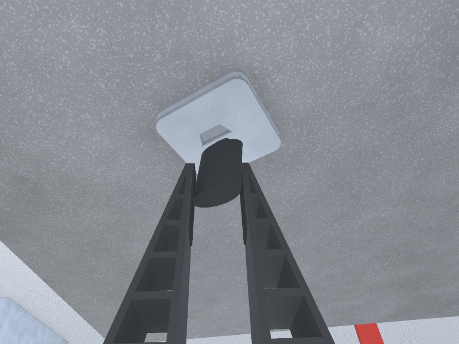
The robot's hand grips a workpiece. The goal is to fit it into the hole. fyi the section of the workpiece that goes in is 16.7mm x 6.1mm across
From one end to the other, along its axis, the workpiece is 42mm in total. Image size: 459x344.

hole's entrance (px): (213, 134)
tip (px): (222, 141)
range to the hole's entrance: 17.5 cm
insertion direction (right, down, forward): [-0.06, -0.70, 0.71]
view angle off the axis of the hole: 37 degrees
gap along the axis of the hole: 8 mm
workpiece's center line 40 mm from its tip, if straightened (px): (226, 197)
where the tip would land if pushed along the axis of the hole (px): (222, 133)
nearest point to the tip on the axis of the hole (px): (213, 143)
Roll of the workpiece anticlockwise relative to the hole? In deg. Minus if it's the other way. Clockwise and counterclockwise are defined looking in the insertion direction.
-1
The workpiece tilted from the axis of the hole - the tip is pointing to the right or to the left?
right
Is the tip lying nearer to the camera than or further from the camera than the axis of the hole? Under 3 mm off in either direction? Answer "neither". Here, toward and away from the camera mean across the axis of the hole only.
neither
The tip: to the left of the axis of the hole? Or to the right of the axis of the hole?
right
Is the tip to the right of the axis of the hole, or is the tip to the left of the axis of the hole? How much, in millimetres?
right, 5 mm
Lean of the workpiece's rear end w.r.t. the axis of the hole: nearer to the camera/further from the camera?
nearer
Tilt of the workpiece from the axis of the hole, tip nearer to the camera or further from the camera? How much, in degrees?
further, 3 degrees
